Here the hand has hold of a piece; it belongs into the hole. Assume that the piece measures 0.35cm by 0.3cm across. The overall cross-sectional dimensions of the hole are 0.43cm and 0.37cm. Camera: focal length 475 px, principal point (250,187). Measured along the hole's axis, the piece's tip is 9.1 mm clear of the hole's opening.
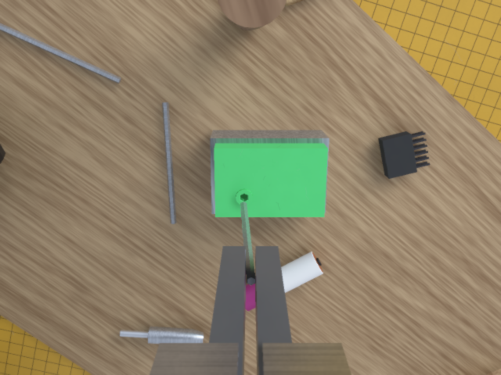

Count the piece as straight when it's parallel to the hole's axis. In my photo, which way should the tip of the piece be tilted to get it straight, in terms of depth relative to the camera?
Away from the camera

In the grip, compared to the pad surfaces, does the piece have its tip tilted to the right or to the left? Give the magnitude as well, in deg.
3.0 degrees left

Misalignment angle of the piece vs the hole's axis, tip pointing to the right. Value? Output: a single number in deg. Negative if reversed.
-2.1

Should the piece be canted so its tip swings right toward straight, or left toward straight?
Right

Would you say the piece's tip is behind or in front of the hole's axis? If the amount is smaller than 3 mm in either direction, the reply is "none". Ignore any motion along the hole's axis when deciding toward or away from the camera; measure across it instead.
none

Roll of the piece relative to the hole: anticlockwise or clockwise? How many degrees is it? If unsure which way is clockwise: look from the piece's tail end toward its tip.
Can't tell exactly from this view: probably between 21.0 degrees clockwise and 14.0 degrees anticlockwise. A closer look or another angle would help.
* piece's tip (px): (243,204)
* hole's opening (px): (244,197)
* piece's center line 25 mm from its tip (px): (245,226)
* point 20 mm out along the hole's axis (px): (244,211)
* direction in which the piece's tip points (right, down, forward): [-0.05, -0.34, 0.94]
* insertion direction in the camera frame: [-0.02, -0.29, 0.96]
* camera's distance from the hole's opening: 23.3 cm
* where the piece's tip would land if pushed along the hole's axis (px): (243,198)
